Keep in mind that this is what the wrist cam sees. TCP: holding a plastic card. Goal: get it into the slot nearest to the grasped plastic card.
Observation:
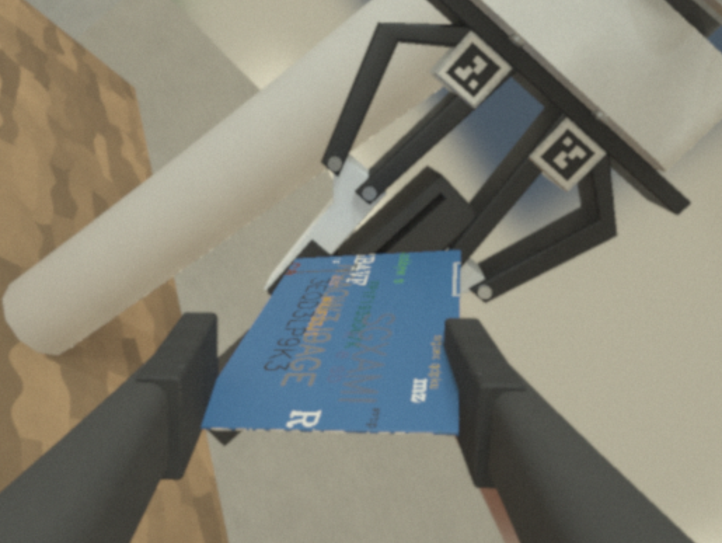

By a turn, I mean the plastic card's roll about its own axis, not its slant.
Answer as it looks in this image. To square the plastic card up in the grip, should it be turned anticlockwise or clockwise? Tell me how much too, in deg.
9° clockwise

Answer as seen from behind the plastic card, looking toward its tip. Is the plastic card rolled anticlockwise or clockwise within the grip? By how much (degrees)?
9° anticlockwise
